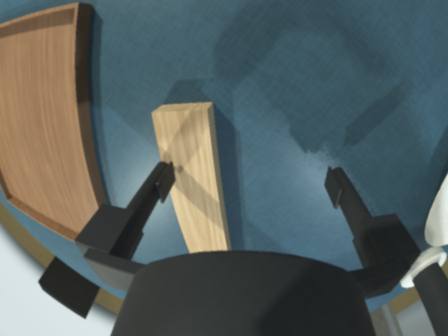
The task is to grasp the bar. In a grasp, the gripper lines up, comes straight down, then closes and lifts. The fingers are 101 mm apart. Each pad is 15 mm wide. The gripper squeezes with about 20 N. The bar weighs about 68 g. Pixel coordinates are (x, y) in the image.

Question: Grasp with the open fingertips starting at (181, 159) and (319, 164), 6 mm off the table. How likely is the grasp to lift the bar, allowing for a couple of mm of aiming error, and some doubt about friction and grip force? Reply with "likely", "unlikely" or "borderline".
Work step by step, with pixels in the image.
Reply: Way in: a finger hits the bar at (175, 176).
Answer: unlikely
